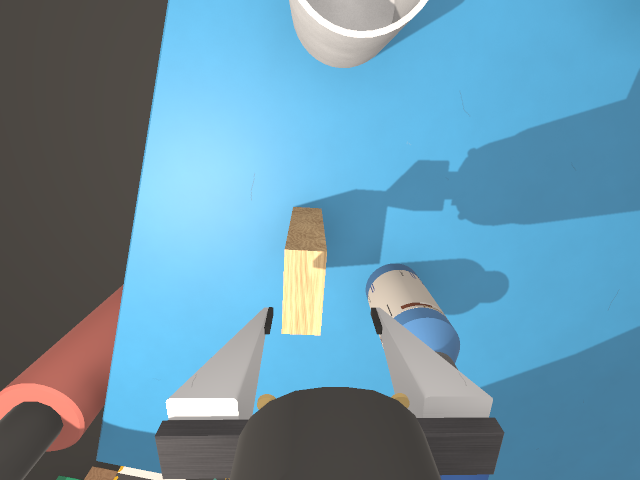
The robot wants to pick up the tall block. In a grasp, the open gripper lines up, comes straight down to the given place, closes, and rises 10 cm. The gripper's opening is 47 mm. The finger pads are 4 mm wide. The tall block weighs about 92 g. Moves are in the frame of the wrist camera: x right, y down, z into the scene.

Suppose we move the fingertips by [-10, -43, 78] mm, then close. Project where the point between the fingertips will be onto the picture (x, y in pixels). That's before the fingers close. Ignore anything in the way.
[308, 228]

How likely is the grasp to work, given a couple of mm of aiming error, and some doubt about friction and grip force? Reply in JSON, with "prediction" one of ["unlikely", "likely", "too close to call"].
{"prediction": "likely"}

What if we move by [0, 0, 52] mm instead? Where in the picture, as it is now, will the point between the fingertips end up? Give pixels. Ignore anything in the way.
[321, 293]

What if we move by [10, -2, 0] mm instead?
[343, 305]

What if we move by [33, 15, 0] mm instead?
[389, 340]

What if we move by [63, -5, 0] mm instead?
[452, 300]
